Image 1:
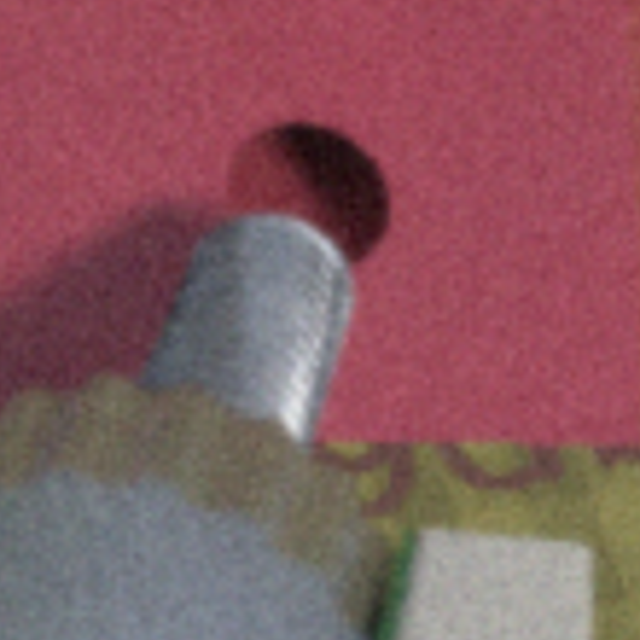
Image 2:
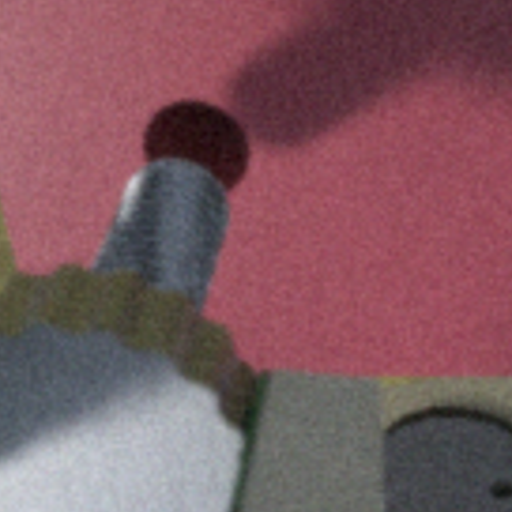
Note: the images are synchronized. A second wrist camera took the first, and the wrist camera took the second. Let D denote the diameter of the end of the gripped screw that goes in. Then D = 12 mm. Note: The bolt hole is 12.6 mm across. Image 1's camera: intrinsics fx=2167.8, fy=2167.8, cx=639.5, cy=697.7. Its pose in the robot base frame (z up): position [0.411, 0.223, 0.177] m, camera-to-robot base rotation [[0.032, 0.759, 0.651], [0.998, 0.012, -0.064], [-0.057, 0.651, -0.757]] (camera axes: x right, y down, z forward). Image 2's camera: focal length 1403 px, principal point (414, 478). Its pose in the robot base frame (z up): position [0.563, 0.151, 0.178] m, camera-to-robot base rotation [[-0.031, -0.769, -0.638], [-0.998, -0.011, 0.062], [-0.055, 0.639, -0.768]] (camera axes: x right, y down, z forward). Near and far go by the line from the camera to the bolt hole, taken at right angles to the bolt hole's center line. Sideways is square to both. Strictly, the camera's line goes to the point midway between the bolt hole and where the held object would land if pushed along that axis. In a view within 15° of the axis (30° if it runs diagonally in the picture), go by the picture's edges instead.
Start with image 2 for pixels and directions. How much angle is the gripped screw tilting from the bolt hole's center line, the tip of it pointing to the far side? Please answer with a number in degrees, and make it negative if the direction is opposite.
0
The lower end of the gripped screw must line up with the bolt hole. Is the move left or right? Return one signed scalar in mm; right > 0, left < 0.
-0.3
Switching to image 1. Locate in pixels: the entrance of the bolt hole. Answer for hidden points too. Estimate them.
(308, 199)
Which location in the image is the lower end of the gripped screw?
(273, 283)
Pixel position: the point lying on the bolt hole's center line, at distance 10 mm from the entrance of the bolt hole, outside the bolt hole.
(284, 265)
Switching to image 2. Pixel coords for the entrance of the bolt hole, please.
(196, 150)
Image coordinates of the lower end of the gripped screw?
(178, 205)
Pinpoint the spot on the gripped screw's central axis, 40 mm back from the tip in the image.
(95, 430)
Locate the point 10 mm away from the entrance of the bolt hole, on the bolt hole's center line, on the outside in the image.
(180, 191)
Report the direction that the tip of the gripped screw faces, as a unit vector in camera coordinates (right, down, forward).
[0.06, -0.64, 0.76]
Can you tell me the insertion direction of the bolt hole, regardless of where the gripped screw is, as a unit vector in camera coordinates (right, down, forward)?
[0.05, -0.64, 0.77]
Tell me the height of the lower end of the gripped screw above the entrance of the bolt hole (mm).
12.8 mm
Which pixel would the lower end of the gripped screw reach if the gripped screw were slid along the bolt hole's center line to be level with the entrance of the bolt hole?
(198, 151)
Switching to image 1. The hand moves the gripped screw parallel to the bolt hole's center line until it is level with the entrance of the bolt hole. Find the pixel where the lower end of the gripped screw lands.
(304, 198)
